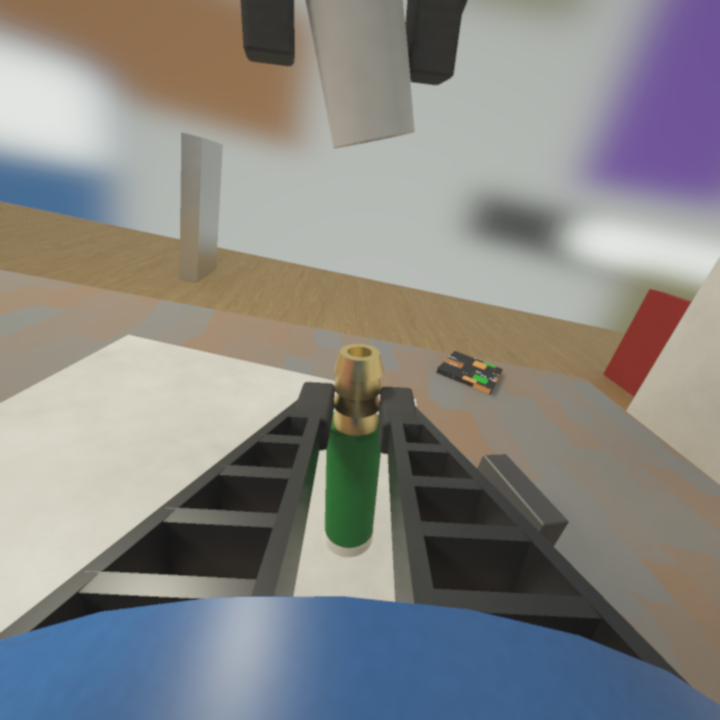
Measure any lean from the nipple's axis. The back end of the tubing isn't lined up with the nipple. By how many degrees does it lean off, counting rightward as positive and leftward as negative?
-14°
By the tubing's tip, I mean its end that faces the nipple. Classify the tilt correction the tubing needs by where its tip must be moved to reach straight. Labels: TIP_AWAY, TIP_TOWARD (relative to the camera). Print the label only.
TIP_TOWARD
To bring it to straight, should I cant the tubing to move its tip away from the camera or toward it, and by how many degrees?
Tip toward the camera, 4°
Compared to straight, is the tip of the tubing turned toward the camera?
No
